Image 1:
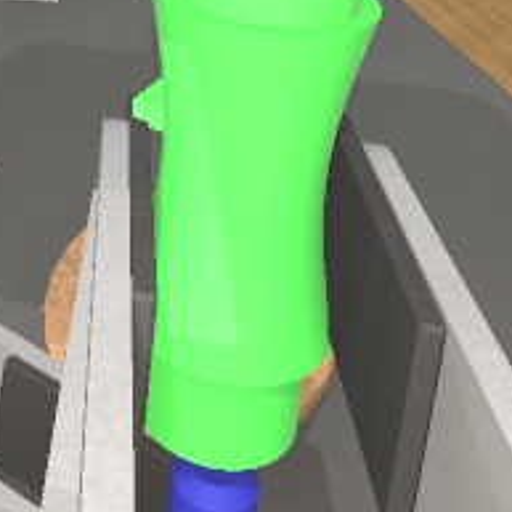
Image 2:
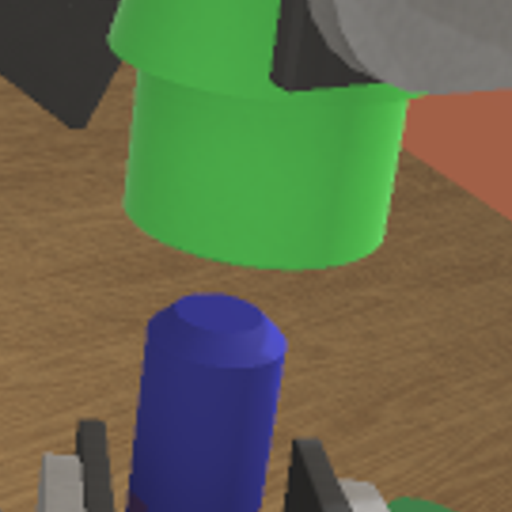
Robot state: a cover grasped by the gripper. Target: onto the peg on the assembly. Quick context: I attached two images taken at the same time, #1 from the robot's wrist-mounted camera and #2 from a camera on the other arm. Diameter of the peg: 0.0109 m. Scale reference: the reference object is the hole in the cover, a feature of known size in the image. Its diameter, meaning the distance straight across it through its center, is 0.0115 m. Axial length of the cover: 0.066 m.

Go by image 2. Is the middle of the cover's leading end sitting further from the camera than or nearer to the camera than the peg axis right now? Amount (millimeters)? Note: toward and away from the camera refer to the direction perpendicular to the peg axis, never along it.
Nearer, 0.6 mm
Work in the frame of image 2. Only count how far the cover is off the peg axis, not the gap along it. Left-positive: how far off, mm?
-1.4 mm
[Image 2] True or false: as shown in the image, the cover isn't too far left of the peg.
True
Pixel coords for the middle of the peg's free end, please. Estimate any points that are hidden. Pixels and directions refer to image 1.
[216, 463]
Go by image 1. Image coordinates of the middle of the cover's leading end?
[213, 407]
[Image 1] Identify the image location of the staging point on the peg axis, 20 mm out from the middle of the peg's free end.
[233, 323]
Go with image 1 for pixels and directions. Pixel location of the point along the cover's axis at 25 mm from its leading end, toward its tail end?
[235, 222]
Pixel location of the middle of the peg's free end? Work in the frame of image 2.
[219, 312]
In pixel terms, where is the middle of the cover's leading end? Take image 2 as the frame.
[250, 217]
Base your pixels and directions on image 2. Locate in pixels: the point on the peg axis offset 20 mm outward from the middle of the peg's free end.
[252, 72]
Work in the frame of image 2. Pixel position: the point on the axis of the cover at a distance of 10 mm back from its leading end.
[268, 94]
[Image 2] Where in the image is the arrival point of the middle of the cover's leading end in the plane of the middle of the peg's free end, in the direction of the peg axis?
[236, 318]
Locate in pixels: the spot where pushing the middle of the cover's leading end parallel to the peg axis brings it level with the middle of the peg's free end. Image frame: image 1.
[206, 467]
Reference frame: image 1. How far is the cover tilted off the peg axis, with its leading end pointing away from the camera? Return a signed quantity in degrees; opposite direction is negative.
0
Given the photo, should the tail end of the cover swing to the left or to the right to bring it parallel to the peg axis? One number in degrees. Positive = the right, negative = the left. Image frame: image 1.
0
